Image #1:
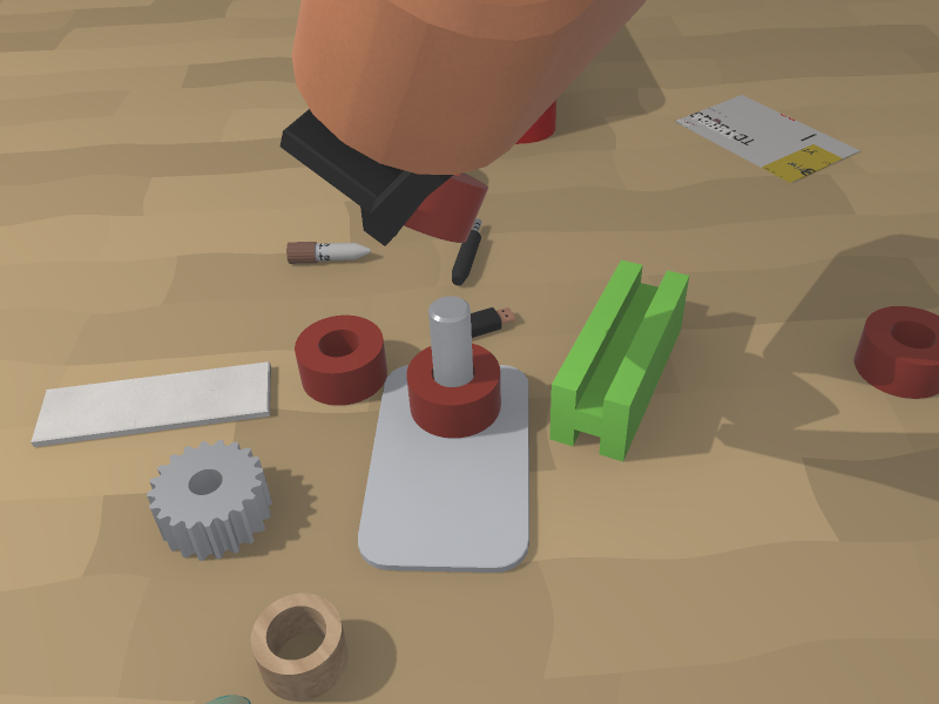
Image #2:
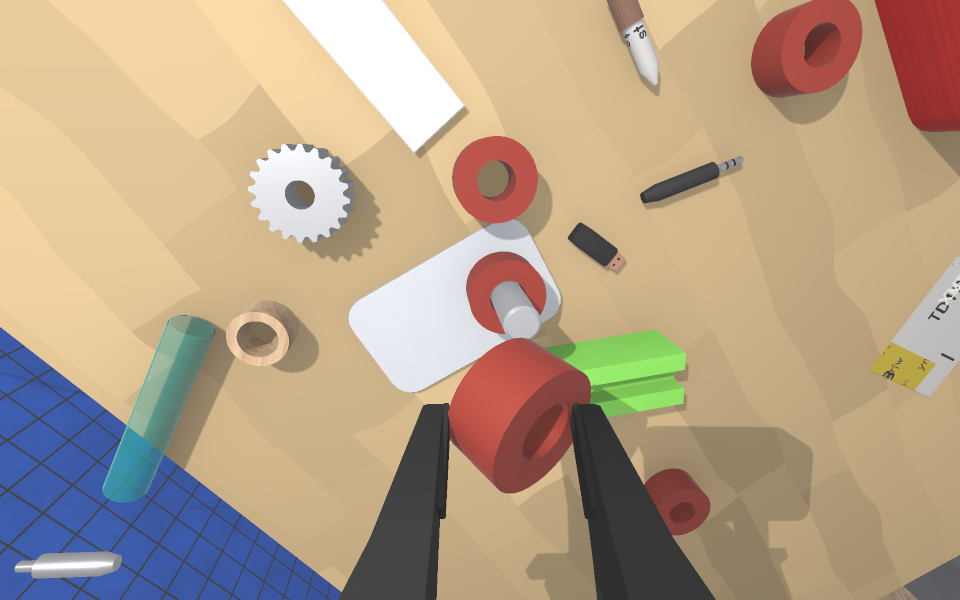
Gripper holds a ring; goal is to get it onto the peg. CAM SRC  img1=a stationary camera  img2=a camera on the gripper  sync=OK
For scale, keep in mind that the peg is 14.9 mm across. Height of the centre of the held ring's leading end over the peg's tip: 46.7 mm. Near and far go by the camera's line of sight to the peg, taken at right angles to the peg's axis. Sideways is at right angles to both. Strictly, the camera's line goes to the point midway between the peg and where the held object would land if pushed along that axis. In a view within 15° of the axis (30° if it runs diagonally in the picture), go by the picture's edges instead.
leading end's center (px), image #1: (413, 219)
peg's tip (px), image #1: (449, 306)
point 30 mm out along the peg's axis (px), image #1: (444, 236)
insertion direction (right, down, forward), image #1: [0.04, 0.75, 0.66]
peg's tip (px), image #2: (522, 325)
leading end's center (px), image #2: (498, 394)
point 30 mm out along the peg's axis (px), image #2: (542, 361)
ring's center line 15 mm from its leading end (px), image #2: (537, 426)
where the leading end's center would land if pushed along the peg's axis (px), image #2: (478, 328)
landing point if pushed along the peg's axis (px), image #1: (423, 334)

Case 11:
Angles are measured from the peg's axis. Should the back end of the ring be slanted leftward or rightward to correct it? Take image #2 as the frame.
It should be slanted leftward.

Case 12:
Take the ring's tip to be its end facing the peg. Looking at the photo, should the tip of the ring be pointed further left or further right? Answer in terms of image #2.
It should be pointed further right.

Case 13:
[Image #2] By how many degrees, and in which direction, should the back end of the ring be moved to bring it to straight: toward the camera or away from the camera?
22°, toward the camera

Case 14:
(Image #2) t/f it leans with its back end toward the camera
false

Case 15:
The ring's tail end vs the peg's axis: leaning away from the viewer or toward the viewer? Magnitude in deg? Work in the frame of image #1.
away, 23 deg
